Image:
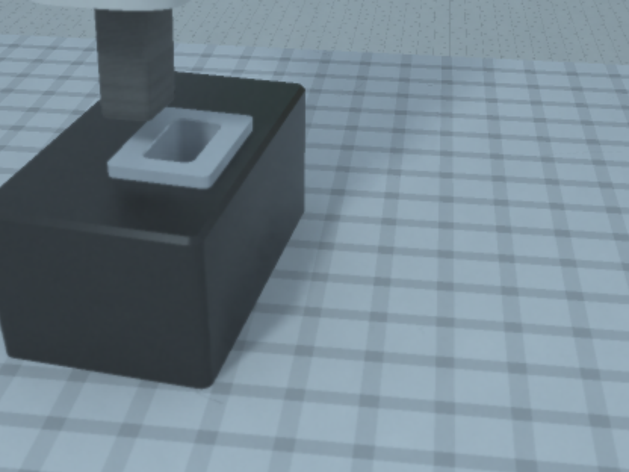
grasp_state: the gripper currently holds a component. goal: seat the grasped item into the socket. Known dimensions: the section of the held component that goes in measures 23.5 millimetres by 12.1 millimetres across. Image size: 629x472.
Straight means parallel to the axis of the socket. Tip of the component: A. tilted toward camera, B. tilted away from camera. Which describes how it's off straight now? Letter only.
A

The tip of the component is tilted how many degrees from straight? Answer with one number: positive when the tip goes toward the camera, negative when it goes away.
+6.9°

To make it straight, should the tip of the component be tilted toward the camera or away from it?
The tip should be tilted 6.9° away from the camera.

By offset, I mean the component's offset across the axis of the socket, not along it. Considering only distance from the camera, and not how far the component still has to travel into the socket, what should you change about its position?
Move it closer to the camera

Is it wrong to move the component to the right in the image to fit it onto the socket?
No

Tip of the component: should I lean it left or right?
Right.

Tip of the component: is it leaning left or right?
Left.
